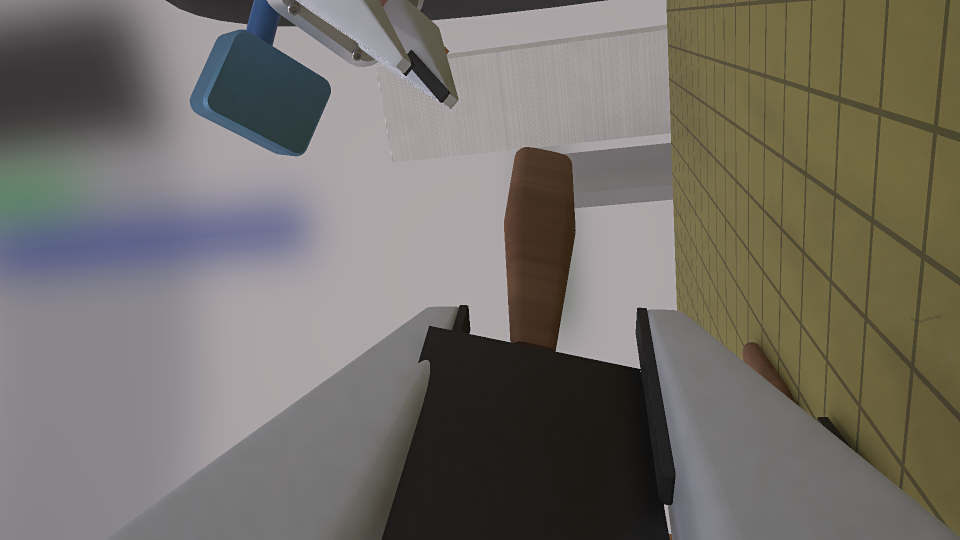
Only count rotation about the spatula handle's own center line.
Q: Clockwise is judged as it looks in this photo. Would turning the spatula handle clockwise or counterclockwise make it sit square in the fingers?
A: Counterclockwise
